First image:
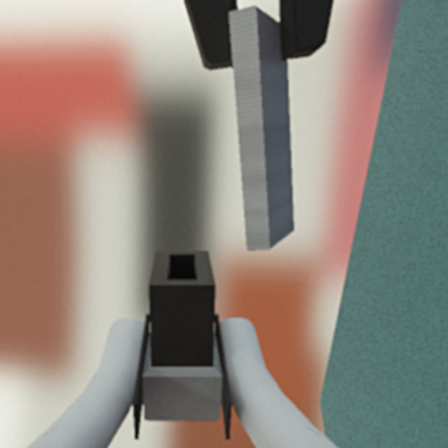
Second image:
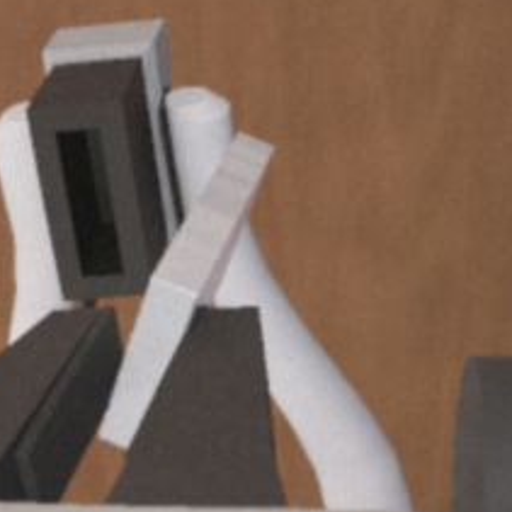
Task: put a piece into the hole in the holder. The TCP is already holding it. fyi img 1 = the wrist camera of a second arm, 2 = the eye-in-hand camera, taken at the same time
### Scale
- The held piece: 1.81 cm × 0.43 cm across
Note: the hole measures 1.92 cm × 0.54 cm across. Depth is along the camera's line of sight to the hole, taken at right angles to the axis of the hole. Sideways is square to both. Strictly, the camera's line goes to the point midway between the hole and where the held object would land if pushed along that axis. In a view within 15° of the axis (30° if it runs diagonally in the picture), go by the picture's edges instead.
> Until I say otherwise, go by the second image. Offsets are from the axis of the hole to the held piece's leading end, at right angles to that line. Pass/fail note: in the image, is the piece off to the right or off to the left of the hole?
Off to the right
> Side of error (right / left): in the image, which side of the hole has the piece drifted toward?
Right
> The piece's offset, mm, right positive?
16 mm
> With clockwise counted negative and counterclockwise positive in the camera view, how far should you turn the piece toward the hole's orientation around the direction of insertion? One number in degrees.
+26°
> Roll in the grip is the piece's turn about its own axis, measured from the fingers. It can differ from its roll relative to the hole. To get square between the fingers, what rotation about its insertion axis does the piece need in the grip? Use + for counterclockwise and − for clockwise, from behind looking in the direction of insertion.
26°
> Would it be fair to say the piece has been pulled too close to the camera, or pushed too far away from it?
pulled
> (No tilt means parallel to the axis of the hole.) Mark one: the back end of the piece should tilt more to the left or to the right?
right
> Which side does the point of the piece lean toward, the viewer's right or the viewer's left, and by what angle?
The viewer's right, 7°
